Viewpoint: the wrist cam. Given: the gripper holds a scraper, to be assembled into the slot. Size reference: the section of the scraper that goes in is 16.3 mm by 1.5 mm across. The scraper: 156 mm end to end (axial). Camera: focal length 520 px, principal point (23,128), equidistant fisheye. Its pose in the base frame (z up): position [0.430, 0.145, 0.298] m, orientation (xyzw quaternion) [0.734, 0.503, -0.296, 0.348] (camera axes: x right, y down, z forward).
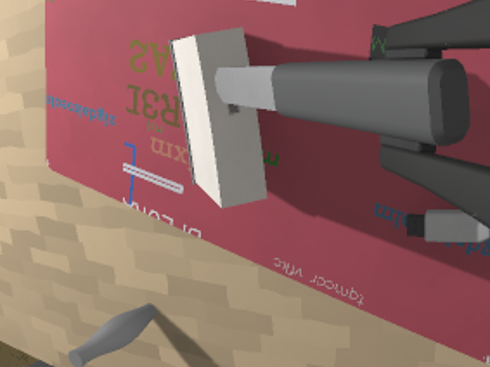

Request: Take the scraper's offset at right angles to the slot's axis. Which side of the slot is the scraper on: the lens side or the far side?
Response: the lens side
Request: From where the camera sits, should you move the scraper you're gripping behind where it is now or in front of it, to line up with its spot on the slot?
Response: Behind
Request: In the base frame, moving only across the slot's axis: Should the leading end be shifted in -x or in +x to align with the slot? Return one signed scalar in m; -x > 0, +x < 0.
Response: -0.0070
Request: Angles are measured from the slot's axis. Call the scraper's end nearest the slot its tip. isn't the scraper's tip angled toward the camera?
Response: yes
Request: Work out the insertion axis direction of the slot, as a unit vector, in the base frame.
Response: [-0.16, -0.71, -0.68]
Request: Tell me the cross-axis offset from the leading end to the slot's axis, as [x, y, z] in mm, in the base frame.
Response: [7.0, 4.2, -6.0]
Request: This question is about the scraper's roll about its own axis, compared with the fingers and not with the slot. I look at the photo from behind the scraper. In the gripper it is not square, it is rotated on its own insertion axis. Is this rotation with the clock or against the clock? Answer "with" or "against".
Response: against
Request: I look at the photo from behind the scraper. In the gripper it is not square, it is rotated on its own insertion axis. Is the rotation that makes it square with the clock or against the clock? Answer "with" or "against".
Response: with
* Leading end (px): (216,84)
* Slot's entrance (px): (231,93)
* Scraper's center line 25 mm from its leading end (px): (235,85)
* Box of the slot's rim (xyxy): [223, 72, 239, 114]
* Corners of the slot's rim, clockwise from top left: (223,74), (232,72), (239,112), (230,114)
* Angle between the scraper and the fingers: 1 degree
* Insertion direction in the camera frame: [0.10, -0.11, 0.99]
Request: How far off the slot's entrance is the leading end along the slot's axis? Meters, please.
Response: Unclear at this size: roughly 0.0000 to 0.0240 m. A closer look would settle it.
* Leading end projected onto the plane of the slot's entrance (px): (214,84)
